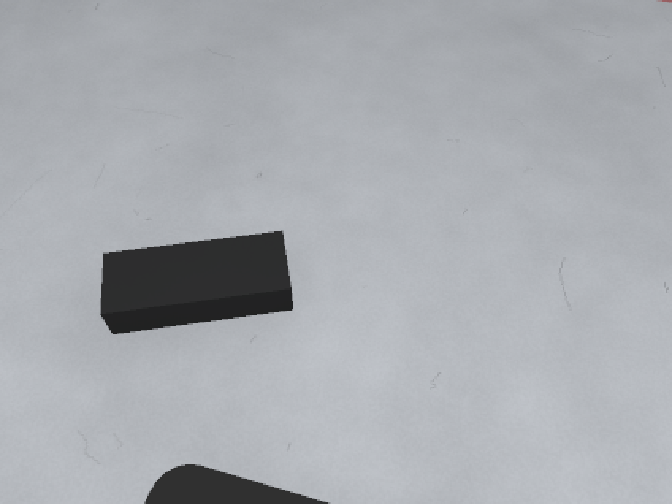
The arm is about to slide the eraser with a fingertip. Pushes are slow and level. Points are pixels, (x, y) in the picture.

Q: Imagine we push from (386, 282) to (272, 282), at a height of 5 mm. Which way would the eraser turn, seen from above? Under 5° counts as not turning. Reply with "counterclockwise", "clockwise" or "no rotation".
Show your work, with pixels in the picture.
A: In the picture, it goes mostly left.
The center of mass is at (199, 281).
The push's line passes through the center of mass.
Pushing left, through the center of mass, slides it with almost no turn.
Answer: no rotation
